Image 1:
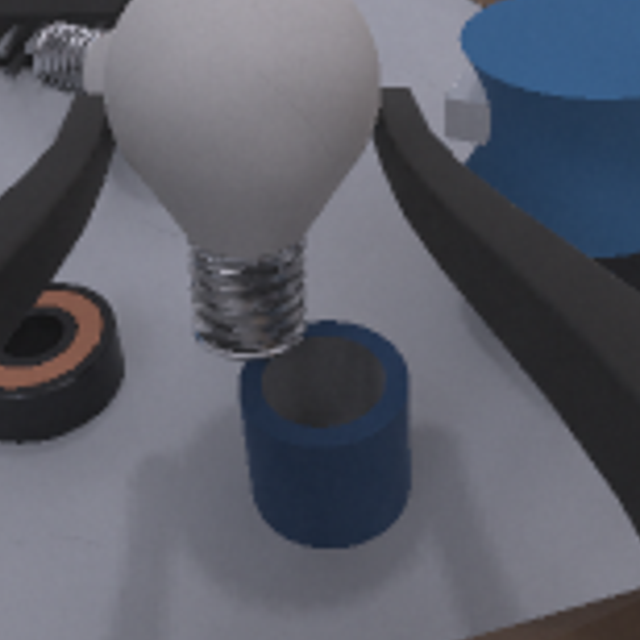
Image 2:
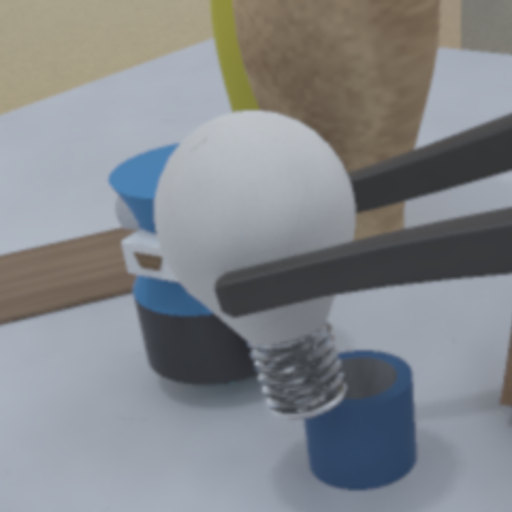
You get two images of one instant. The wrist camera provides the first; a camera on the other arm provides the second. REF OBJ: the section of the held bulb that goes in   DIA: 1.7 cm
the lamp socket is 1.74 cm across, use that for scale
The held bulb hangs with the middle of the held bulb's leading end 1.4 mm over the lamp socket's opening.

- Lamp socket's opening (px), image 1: [323, 379]
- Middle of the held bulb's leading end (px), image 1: [249, 330]
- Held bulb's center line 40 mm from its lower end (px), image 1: [242, 74]
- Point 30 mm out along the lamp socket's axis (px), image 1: [309, 203]
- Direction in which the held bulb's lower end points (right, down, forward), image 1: [0.01, 0.93, 0.36]
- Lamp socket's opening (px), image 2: [355, 377]
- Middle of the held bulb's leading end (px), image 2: [308, 400]
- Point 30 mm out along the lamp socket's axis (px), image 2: [343, 242]
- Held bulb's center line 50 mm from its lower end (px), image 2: [237, 155]
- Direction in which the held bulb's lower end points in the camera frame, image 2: [0.25, 0.82, 0.52]
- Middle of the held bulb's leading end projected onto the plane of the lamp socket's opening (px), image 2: [309, 406]
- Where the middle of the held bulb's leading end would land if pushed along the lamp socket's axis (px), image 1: [250, 337]
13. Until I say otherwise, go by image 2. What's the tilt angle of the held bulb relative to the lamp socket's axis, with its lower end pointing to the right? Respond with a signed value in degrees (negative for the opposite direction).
8.5
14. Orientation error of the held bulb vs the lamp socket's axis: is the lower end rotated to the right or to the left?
Right
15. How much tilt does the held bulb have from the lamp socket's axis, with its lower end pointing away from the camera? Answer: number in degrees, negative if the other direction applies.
-4.7
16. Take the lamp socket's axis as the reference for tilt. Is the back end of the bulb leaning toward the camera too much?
No
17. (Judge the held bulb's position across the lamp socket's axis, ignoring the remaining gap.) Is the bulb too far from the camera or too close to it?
Too close to the camera, by 9.6 mm.
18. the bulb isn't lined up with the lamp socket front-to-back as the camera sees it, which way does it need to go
back, away from the camera
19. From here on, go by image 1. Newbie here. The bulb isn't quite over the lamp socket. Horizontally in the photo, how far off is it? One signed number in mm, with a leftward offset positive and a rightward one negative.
+9.9 mm
